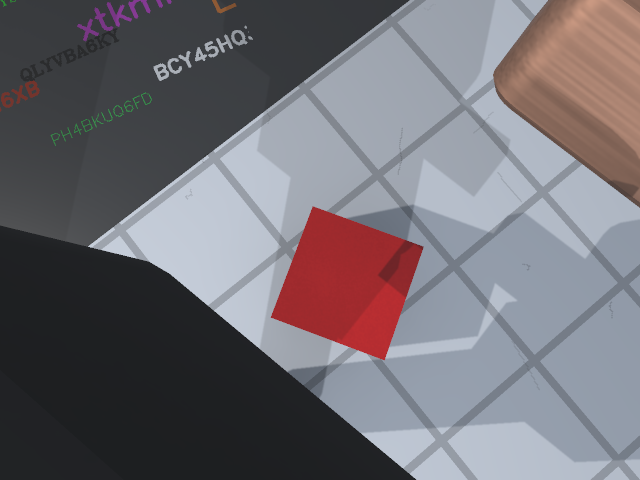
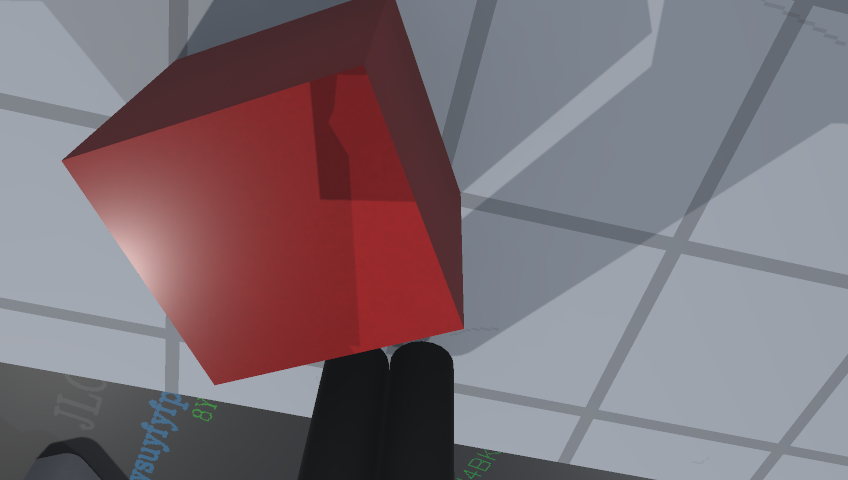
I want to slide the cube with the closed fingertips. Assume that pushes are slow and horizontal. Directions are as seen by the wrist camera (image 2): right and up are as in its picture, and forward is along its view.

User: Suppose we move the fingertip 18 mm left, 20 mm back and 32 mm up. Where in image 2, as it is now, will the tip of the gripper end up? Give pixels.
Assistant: (284, 219)

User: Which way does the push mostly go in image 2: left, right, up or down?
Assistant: up

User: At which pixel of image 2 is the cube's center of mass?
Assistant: (305, 180)

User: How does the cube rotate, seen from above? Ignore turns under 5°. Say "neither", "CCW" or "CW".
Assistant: CW
